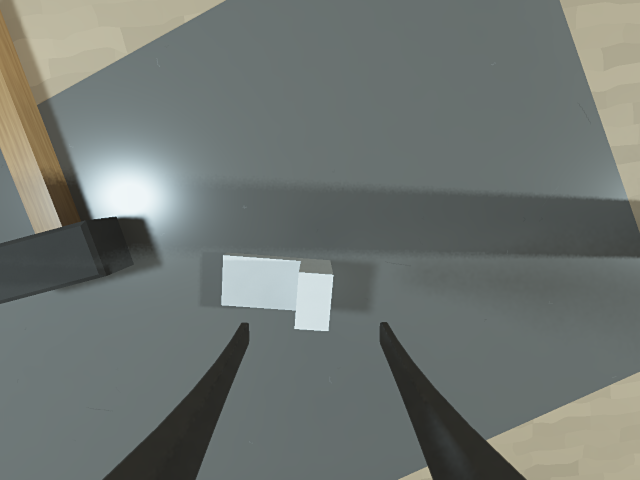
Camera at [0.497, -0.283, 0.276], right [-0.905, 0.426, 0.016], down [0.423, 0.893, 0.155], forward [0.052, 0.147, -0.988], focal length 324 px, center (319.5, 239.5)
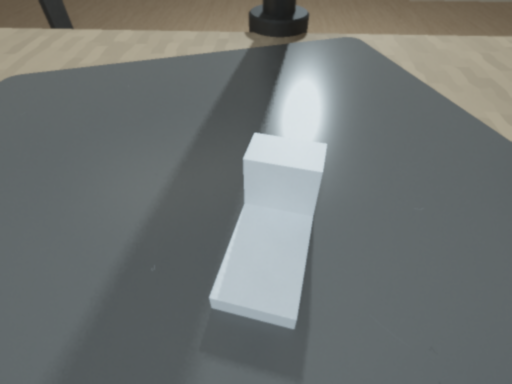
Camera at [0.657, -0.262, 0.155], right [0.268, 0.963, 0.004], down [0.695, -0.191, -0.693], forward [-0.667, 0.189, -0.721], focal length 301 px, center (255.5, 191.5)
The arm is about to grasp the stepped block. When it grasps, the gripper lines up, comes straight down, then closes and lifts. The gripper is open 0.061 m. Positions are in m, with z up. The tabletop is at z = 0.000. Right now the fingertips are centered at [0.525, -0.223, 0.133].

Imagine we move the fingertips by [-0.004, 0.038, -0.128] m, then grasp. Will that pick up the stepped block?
No.

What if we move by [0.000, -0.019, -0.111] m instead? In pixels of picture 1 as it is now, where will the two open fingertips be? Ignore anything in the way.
[266, 251] and [342, 251]

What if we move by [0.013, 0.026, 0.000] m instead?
[250, 389] and [377, 388]

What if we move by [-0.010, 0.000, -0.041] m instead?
[277, 295] and [380, 295]

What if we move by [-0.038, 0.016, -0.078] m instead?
[329, 281] and [415, 280]
